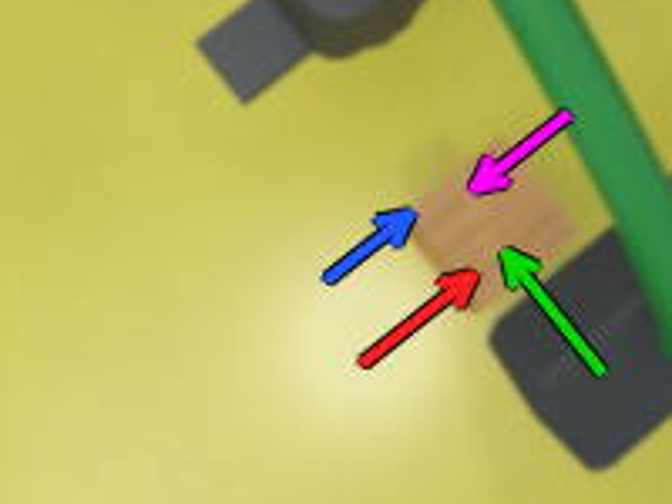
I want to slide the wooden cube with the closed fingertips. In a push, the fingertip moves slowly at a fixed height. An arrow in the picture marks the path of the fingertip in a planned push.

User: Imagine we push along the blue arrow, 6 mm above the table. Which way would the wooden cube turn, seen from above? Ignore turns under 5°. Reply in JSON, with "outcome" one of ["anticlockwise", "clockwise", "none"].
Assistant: {"outcome": "clockwise"}
